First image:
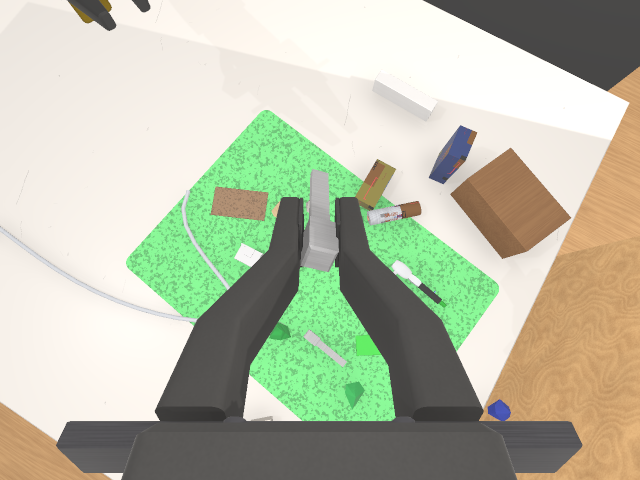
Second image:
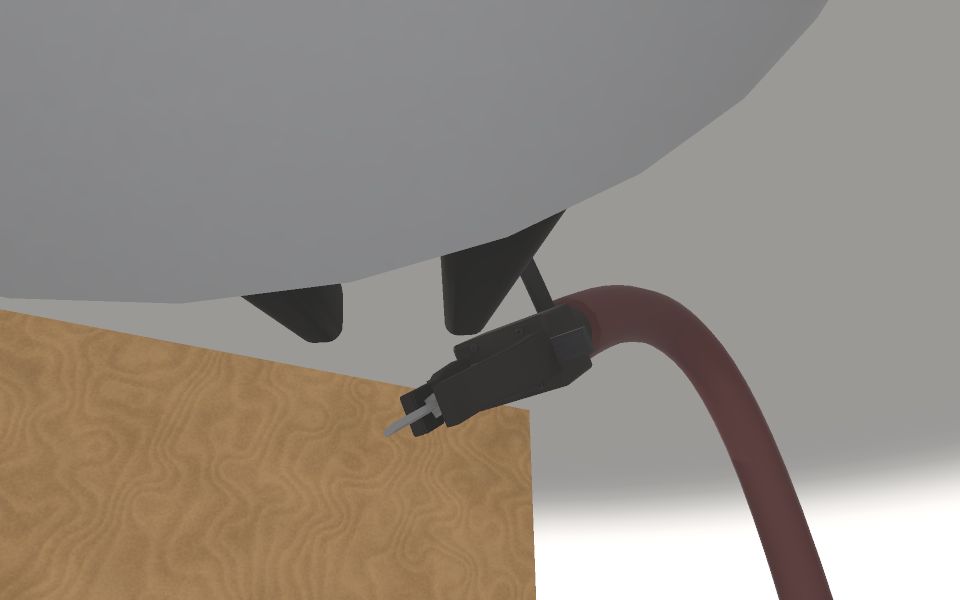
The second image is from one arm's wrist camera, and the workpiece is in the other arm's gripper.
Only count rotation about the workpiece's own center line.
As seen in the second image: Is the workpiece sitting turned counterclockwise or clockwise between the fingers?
Counterclockwise
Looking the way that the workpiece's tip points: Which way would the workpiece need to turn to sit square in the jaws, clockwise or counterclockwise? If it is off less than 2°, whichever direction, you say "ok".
Counterclockwise
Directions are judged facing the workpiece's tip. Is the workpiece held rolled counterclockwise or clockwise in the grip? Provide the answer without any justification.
Counterclockwise
